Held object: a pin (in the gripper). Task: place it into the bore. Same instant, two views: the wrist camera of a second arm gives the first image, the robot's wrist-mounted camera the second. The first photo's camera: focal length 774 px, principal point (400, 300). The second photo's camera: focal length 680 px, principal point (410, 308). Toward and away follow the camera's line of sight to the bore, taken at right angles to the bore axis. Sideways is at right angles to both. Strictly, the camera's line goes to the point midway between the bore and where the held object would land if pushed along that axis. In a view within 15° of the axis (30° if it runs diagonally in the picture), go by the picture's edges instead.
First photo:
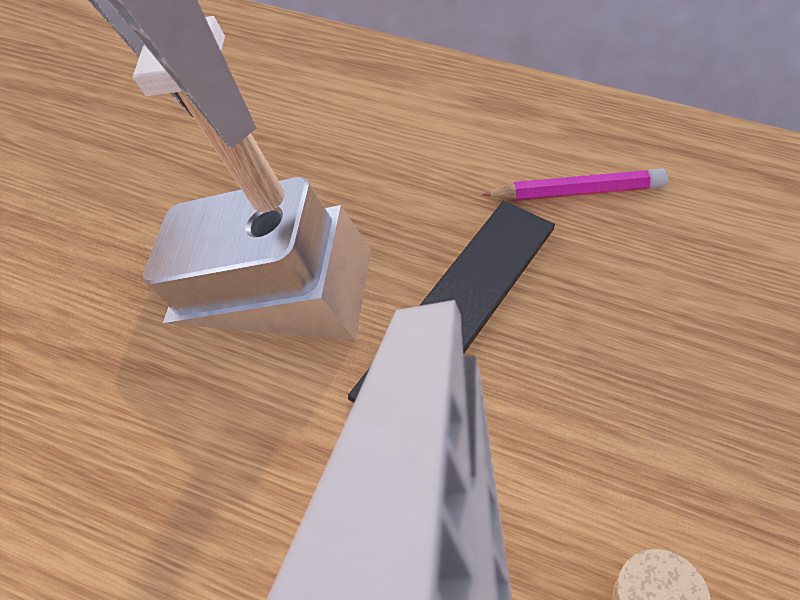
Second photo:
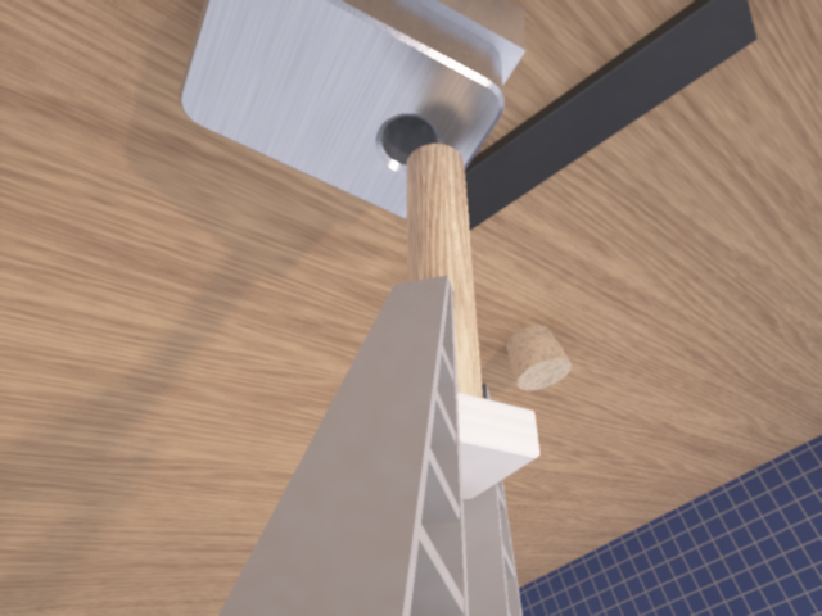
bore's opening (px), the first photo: (264, 221)
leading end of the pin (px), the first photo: (268, 197)
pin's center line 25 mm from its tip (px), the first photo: (242, 156)
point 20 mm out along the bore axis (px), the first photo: (238, 187)
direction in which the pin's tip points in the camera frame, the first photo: [0.24, 0.50, 0.83]
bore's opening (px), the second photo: (409, 144)
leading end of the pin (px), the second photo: (435, 166)
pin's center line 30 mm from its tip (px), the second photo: (439, 260)
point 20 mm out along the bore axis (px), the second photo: (403, 189)
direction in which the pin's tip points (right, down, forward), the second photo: [-0.01, -0.81, 0.59]
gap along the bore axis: 9 mm
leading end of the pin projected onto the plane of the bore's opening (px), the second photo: (436, 146)
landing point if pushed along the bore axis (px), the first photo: (279, 213)
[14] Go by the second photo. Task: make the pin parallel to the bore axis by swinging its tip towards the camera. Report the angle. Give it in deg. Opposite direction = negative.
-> -10
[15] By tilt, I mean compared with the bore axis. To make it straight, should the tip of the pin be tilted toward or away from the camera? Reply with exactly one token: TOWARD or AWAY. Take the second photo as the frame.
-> AWAY
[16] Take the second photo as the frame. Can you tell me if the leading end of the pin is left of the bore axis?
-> no
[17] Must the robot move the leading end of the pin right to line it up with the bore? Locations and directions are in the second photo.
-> no
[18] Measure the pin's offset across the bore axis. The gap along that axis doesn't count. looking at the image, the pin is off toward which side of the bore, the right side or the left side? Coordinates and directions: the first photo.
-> the right side
